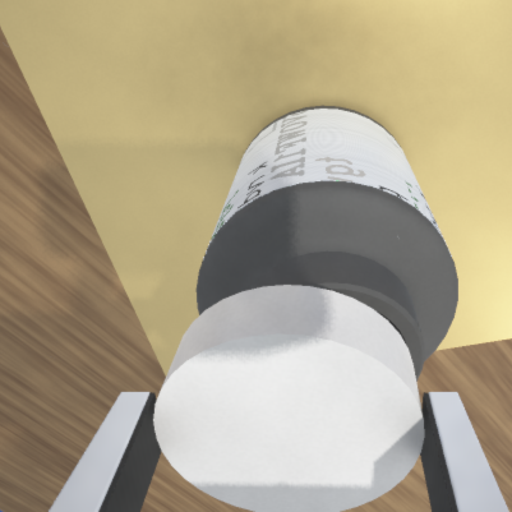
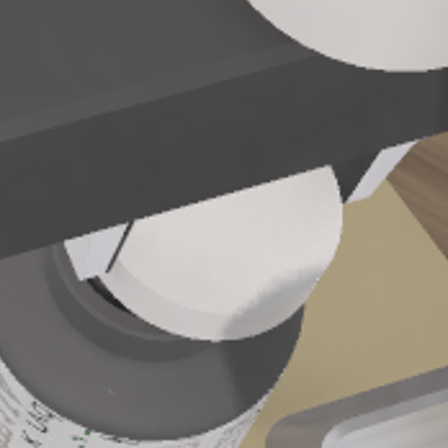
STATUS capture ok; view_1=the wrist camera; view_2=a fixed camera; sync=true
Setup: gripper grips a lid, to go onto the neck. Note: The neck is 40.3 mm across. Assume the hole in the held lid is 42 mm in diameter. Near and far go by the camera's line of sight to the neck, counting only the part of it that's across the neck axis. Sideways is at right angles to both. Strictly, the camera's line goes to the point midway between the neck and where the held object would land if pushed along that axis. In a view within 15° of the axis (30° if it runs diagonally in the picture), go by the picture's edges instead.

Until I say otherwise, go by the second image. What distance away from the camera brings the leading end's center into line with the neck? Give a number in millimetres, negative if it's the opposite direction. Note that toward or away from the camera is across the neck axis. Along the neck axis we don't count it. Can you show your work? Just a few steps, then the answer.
The second image: leading end at (202, 226), neck at (157, 239)
The first image: leading end at (294, 379), neck at (330, 362)
Let g be the gap along the axis, d the offset away from the second image's camera, and s the offset to the right in the second image
s ≈ 6.6 mm
In the second image it looks 5.6 mm out along the axis: 0.45 g + 0.89 d - 0.01 s = 5.6
In the first image it looks 2.7 mm out along the axis: 0.73 g + 0.48 d - 0.48 s = 2.7
Solving: g = 5.8 mm, d = 3.4 mm
So: -3.4

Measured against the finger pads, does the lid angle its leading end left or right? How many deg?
Left, 1°

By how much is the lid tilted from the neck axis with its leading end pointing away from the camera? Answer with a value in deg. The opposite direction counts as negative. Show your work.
If it were straight, the lid would be seen about 28° from end-on
It's seen about 30° from end-on
Its back end leans 30 - 28 = 2° away from the camera, so its leading end points towards the camera
So: -2

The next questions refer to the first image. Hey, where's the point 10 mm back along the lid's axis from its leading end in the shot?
(289, 426)

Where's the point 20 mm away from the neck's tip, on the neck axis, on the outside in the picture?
(333, 457)

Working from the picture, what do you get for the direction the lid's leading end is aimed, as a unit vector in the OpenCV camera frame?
[0.02, -0.41, 0.91]

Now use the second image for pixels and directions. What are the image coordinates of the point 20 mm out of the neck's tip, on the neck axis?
(177, 193)

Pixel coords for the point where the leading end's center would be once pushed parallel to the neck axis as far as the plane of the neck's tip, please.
(196, 239)

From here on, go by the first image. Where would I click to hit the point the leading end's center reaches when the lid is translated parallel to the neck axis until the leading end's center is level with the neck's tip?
(295, 355)

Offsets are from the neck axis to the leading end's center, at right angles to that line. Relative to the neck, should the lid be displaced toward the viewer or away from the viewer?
Away from the viewer

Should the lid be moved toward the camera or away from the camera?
away from the camera
